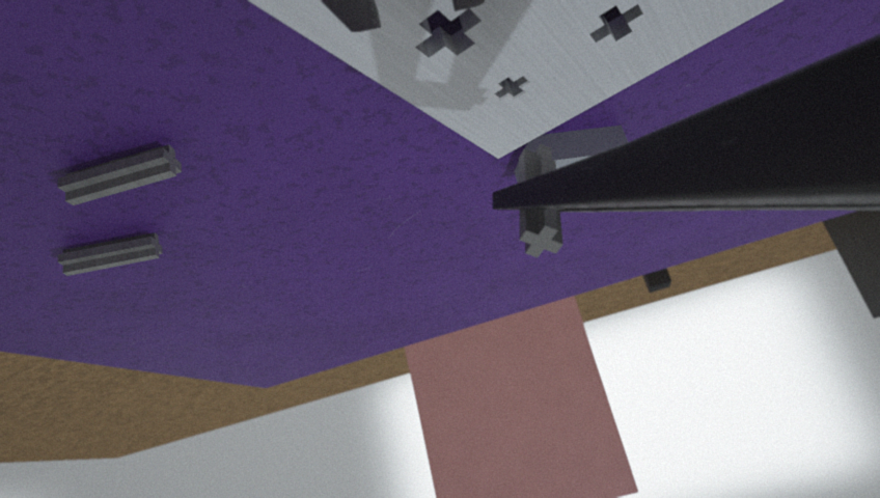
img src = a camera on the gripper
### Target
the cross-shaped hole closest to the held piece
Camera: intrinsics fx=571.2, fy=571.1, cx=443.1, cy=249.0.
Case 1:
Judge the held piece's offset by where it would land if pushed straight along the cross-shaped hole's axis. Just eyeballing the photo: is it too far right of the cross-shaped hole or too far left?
It's too far right.
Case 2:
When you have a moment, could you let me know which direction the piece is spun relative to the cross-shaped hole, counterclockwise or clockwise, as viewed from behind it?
Counterclockwise
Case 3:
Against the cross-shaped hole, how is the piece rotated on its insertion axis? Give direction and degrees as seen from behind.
Anticlockwise 31°
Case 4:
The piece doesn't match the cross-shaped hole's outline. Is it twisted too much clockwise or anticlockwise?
anticlockwise
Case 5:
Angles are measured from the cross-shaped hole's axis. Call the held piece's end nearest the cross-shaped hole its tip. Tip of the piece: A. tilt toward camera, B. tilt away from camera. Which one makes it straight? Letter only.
A
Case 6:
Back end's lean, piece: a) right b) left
b
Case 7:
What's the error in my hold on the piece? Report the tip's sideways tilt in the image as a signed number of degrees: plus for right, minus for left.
9°
